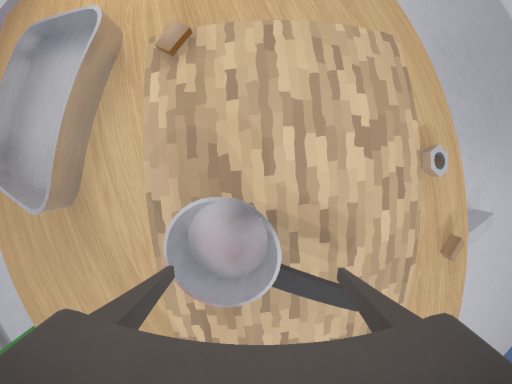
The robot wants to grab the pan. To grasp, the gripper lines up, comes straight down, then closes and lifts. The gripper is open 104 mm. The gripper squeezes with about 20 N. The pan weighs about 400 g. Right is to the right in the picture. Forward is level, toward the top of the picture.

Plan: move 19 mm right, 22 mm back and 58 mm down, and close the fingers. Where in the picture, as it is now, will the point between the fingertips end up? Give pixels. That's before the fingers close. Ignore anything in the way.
[277, 268]

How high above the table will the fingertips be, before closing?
64 mm

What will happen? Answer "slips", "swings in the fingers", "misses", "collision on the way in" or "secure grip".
misses

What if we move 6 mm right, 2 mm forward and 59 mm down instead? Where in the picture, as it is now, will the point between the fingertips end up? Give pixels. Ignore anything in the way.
[263, 242]

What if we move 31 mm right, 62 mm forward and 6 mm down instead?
[307, 172]
